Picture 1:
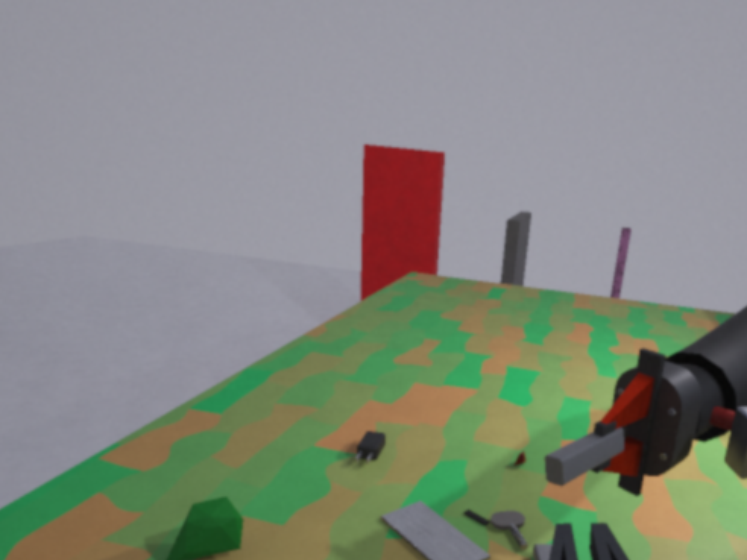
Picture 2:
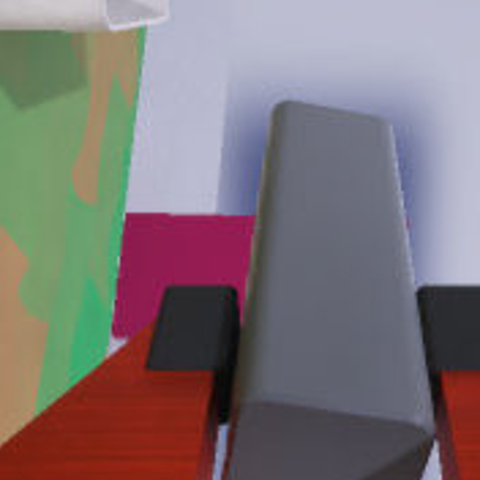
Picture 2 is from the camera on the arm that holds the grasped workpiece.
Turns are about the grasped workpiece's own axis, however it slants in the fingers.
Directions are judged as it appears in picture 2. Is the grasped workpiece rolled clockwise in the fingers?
yes

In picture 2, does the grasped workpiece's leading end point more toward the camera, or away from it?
away

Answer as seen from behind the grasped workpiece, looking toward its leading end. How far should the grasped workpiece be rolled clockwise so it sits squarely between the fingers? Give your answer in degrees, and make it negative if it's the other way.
-11

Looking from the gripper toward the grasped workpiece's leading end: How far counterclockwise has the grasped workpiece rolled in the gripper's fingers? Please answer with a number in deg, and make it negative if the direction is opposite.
-11

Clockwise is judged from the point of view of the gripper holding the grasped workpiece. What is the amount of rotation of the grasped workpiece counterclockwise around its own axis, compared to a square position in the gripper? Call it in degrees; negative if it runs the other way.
-11
